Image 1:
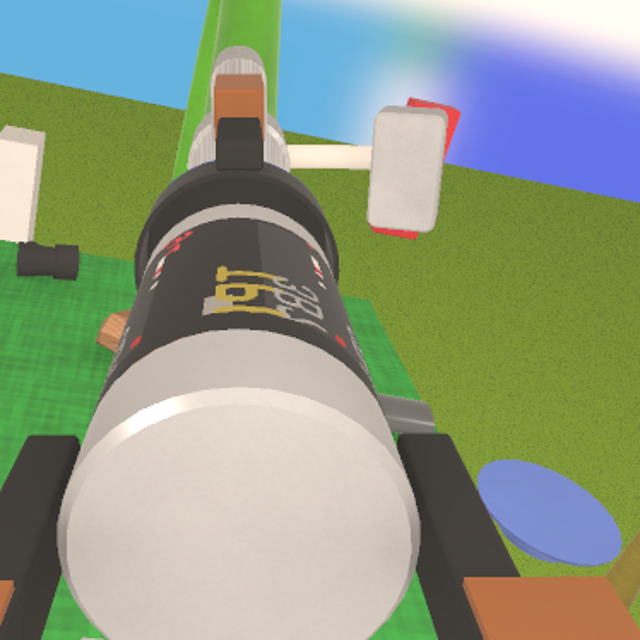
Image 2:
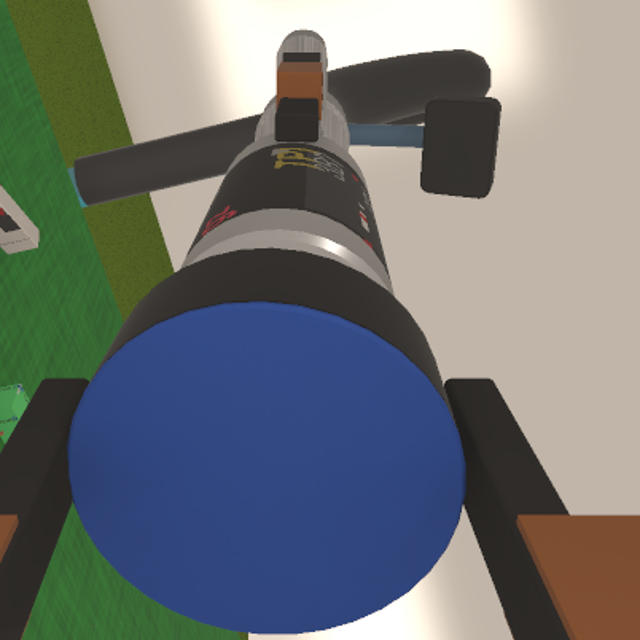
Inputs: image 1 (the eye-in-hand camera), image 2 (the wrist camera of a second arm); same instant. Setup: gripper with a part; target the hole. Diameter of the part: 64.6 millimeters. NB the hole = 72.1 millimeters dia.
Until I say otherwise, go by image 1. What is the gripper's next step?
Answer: It's lined up and straight, so push it straight in.
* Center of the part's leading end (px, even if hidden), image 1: [238, 294]
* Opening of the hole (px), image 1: [236, 272]
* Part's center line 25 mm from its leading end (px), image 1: [238, 323]
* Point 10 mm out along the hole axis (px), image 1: [236, 281]
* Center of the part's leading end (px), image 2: [279, 348]
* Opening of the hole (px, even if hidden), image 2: [271, 402]
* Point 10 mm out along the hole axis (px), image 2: [273, 379]
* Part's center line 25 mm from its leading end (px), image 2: [283, 305]
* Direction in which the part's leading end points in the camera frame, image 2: [-0.07, 0.32, -0.95]
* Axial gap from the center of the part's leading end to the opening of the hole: 23.9 mm
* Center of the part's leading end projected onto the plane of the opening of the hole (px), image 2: [273, 400]
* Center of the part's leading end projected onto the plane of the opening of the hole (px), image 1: [238, 271]
